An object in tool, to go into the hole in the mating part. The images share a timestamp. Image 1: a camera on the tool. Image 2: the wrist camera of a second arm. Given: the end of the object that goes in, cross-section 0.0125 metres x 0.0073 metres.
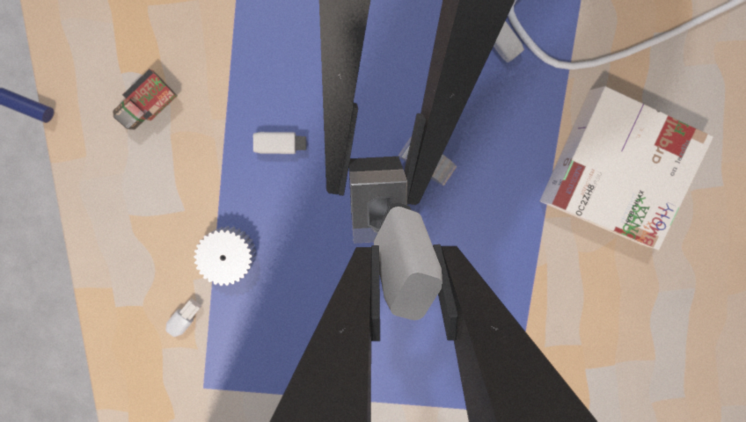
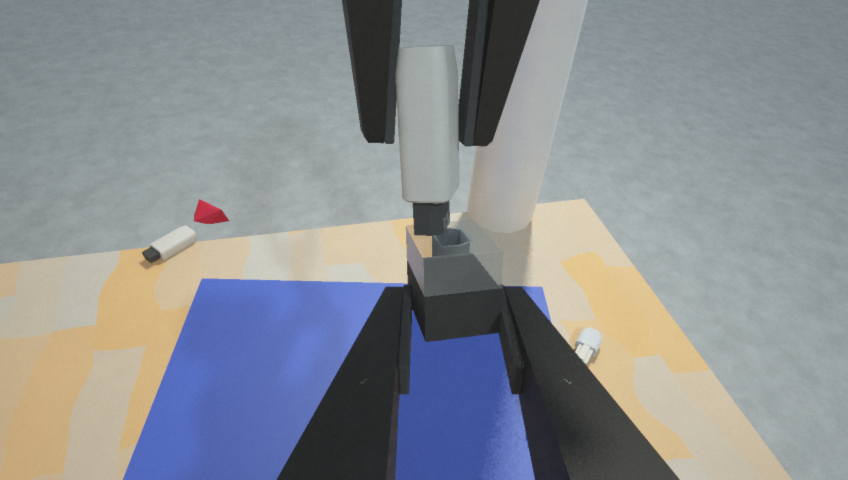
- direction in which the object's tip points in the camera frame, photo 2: [0.04, 0.93, 0.36]
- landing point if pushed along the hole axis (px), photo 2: (433, 238)
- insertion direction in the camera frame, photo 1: [-0.08, -0.49, 0.87]
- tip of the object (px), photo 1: (393, 216)
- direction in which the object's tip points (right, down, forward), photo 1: [-0.10, -0.49, 0.86]
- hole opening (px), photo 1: (379, 213)
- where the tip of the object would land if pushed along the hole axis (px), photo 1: (392, 212)
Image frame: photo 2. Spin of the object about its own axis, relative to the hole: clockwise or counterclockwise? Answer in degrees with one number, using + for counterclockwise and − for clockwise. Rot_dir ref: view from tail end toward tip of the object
-25
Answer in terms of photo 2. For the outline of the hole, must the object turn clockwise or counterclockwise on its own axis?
counterclockwise
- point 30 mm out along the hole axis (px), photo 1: (388, 260)
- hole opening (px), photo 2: (451, 236)
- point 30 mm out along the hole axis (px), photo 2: (450, 123)
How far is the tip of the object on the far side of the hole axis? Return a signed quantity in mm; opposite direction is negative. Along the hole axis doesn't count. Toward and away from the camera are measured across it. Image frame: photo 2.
-1.1
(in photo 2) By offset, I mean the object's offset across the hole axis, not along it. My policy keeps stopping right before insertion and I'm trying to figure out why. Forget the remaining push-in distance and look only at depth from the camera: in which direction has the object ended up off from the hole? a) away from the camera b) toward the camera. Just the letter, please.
b
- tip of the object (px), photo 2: (433, 227)
